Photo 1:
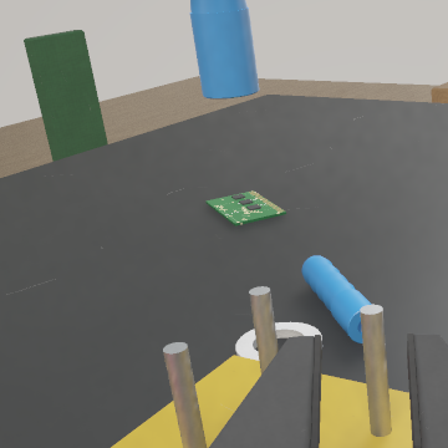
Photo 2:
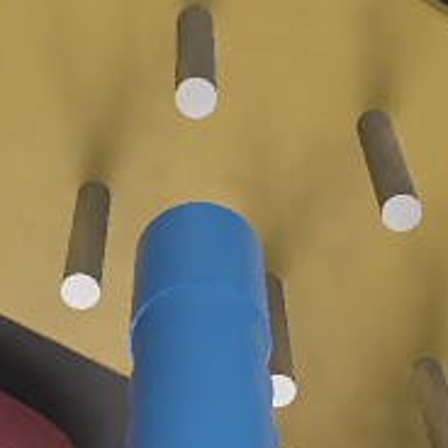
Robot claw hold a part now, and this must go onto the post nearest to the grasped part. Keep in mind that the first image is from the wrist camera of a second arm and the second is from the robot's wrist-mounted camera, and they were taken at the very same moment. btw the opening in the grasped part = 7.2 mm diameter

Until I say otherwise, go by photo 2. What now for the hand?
It's lined up and straight, so slide it straight on.
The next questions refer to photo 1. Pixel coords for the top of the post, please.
(259, 290)
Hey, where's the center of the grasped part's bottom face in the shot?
(231, 93)
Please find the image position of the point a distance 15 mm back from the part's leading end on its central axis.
(223, 37)
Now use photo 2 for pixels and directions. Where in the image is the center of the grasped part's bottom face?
(198, 260)
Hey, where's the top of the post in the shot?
(196, 97)
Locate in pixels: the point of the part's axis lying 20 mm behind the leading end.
(199, 336)
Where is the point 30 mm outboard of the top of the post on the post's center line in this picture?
(197, 167)
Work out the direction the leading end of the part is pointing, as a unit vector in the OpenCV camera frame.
[-0.02, -0.51, 0.86]
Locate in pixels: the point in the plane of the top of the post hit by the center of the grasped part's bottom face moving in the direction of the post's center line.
(196, 97)
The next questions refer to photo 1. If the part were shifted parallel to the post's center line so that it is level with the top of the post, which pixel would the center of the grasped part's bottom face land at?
(259, 290)
